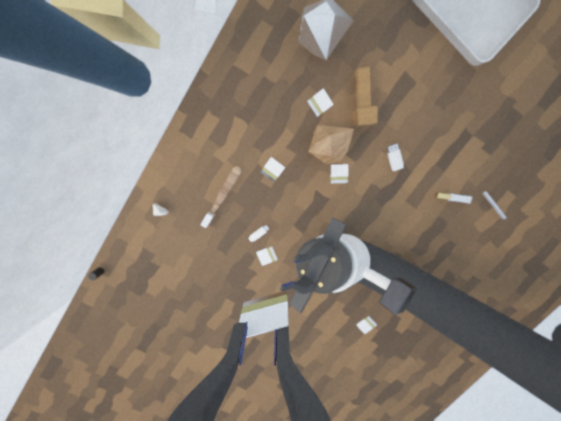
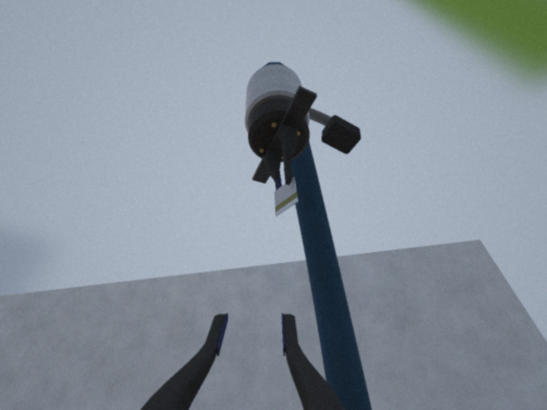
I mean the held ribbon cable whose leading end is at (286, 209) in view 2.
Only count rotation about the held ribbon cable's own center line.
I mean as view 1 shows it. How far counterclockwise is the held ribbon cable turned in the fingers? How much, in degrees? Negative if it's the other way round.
18
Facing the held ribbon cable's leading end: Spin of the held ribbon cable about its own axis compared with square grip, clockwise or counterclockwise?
clockwise
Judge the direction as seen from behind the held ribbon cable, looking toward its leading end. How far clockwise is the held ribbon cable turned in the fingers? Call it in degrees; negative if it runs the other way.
-18
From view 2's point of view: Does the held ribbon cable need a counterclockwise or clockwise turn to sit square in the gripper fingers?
counterclockwise
